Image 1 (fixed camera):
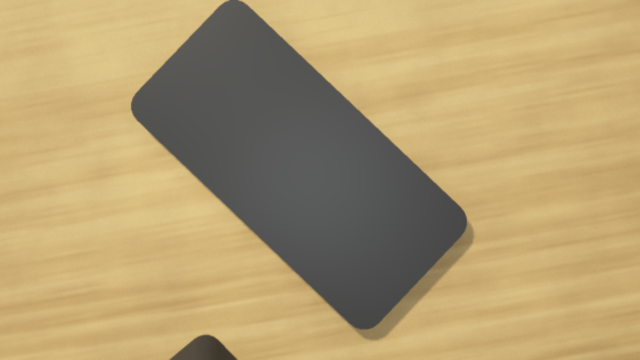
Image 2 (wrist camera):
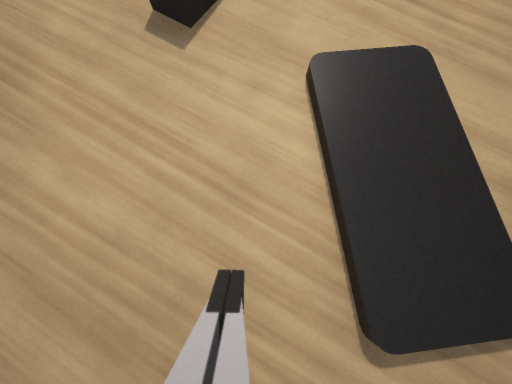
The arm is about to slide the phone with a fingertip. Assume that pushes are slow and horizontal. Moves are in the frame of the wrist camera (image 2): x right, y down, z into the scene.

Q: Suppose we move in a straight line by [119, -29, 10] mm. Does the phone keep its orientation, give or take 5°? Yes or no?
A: No
